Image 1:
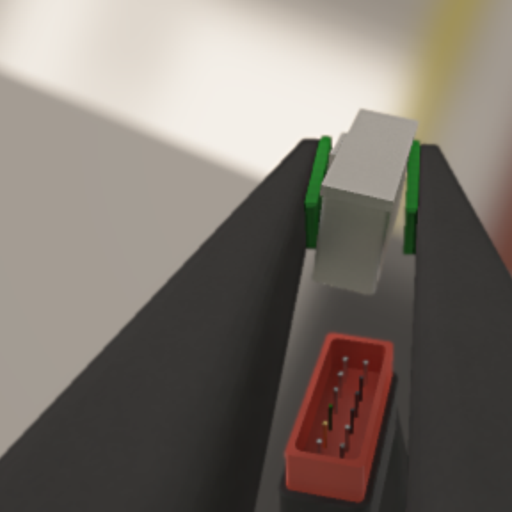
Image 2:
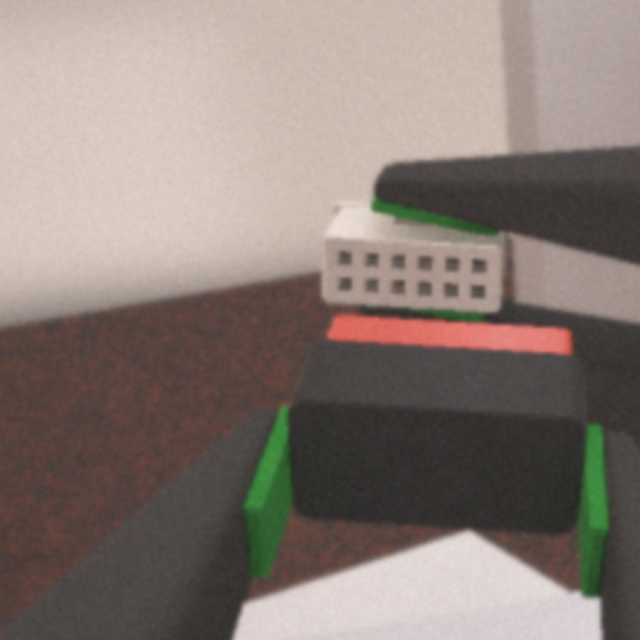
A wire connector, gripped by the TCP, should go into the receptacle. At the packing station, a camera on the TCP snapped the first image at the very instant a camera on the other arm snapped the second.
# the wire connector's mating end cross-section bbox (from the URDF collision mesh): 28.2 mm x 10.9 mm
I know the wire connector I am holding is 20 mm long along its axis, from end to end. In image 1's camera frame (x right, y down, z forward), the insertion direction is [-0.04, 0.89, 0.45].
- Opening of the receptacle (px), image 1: [344, 393]
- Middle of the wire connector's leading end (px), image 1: [358, 242]
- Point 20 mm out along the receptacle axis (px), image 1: [345, 310]
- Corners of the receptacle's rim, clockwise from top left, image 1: [332, 337], [387, 345], [358, 461], [292, 449]
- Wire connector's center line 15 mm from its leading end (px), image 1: [371, 172]
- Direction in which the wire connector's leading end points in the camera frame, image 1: [-0.16, 0.88, 0.45]
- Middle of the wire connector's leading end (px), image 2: [411, 275]
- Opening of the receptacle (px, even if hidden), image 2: [451, 368]
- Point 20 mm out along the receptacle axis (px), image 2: [460, 302]
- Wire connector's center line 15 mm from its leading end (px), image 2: [420, 247]
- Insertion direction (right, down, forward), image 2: [-0.04, 0.54, -0.84]
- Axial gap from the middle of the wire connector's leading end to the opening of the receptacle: 29.2 mm
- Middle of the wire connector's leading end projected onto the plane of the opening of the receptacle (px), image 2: [389, 367]
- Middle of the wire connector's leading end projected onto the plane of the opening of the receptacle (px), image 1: [355, 362]
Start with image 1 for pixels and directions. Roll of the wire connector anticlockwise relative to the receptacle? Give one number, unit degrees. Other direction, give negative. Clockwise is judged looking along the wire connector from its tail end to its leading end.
0
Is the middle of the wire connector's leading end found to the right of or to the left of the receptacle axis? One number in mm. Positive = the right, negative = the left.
+2.1
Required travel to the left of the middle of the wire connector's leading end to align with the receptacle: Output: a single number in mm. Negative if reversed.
+2.1
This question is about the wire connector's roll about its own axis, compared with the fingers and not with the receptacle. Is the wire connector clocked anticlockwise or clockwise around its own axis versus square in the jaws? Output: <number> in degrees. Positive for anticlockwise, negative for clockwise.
-7
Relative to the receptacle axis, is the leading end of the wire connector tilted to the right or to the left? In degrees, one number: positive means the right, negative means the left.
-7
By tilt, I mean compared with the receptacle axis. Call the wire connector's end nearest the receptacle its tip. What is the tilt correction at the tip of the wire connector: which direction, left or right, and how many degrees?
Right, 7°
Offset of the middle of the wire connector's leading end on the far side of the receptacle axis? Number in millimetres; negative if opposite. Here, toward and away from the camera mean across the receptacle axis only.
+8.1
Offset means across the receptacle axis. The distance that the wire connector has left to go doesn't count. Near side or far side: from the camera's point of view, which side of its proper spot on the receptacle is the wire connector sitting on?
Far side
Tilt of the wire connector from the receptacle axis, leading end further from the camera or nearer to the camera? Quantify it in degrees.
Further, 1 degree
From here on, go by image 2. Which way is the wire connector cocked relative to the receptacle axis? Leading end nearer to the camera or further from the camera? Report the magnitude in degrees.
Nearer, 7 degrees
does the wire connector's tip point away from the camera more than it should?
no
